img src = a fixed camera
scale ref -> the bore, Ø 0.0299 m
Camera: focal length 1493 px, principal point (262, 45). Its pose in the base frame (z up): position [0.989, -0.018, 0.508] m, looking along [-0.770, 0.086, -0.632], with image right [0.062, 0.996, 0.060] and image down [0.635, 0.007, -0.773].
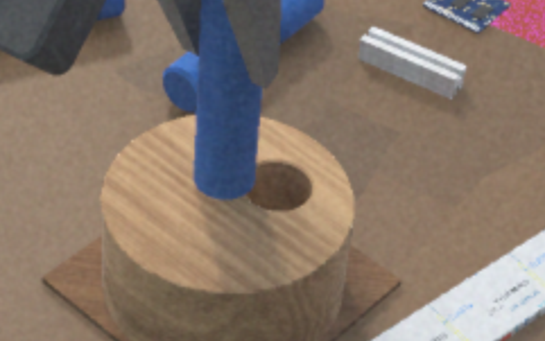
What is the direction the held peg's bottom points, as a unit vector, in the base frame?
[0.00, 0.00, -1.00]
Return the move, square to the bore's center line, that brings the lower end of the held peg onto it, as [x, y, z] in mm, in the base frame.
[2.2, 23.1, 0.0]
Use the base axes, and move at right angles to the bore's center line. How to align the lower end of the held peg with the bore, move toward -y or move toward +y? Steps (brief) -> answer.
Move to the right ≈ 23.2 mm, along [0.11, 0.99, 0.00]
Move away from the viewer ≈ 0.4 mm, along [-0.99, 0.11, 0.00]
y: 23.2 × 0.99 + 0.4 × 0.11 = 23.0 mm
Final answer: +y
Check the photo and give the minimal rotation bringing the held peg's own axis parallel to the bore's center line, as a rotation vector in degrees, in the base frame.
[0, 0, 0]
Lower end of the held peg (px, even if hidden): (223, 181)
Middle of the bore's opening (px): (277, 184)
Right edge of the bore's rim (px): (312, 187)
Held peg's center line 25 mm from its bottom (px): (226, 138)
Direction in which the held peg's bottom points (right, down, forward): [-0.06, 0.77, 0.63]
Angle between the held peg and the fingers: 17°
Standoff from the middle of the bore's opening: 0.2 mm
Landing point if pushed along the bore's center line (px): (223, 181)
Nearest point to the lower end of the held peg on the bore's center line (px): (277, 184)
